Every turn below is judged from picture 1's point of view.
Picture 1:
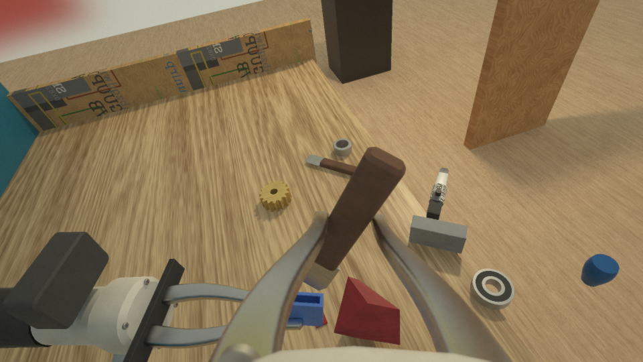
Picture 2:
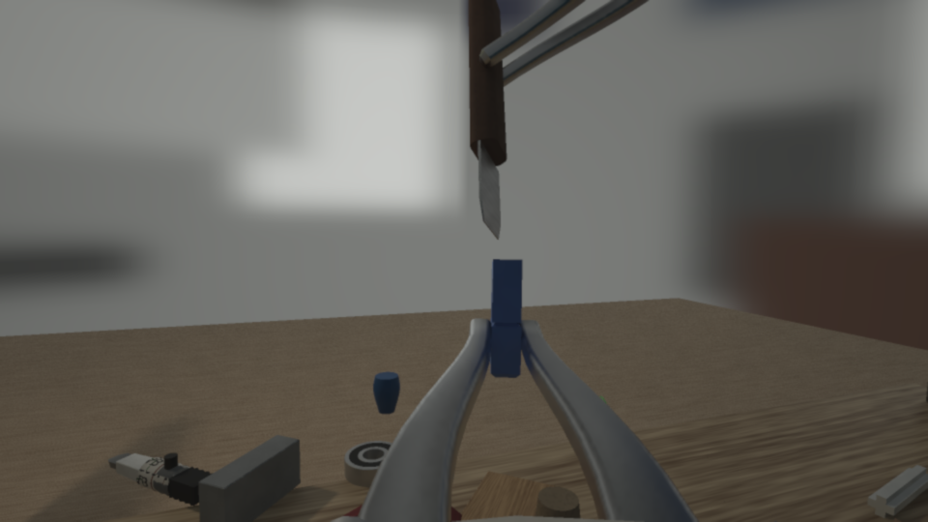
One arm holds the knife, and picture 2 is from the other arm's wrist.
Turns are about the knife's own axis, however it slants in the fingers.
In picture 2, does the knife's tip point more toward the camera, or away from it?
Toward
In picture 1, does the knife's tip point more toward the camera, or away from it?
Away
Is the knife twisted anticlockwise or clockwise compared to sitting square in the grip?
Clockwise
